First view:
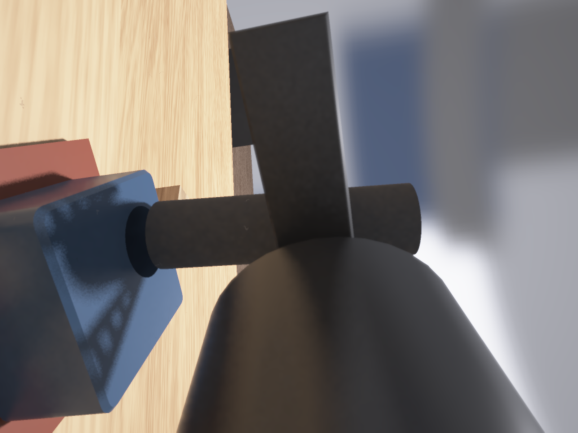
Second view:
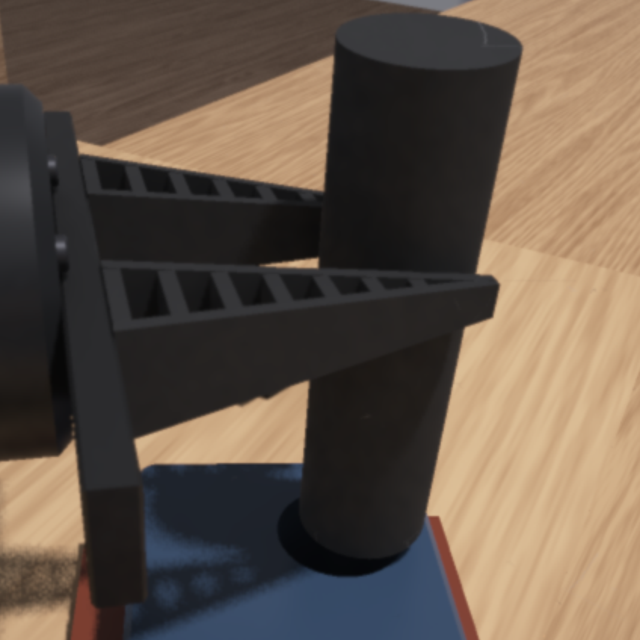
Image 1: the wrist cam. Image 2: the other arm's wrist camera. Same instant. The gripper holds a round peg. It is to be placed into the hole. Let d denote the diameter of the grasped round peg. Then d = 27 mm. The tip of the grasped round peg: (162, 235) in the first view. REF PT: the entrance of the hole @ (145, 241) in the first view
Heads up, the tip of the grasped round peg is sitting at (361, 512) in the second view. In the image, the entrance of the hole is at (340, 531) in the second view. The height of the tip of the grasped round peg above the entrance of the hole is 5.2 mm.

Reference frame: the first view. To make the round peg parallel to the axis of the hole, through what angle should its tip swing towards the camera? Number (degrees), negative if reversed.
0

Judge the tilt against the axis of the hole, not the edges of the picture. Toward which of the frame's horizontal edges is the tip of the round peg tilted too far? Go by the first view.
Toward the top edge

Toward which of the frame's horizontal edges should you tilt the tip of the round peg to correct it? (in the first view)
Toward the bottom edge

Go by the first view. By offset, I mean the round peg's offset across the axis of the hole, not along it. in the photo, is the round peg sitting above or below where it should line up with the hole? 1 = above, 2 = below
1

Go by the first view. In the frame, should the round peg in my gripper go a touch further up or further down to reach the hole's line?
down

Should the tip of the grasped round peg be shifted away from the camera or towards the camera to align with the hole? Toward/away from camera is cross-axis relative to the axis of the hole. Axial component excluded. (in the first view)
Towards

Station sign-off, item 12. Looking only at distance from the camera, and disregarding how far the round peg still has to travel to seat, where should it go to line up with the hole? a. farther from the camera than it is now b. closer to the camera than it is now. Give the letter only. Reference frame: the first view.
b
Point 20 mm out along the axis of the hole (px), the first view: (195, 235)
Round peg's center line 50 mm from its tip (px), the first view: (287, 226)
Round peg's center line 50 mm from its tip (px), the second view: (389, 312)
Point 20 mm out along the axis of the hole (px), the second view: (349, 459)
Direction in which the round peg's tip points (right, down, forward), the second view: [-0.03, 0.76, 0.65]
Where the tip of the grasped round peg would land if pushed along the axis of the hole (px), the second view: (358, 529)
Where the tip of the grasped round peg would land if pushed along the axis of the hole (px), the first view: (149, 236)
